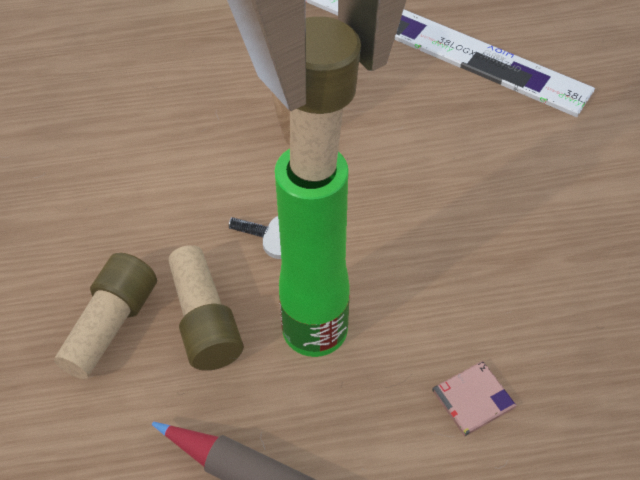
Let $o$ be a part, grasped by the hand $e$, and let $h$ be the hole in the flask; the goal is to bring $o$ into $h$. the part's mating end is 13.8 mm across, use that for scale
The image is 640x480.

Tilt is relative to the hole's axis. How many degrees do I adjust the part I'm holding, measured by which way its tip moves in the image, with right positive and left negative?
3°

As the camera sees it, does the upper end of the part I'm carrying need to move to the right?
No

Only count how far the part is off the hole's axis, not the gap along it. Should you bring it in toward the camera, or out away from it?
In toward the camera

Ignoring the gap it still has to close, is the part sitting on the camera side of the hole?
No
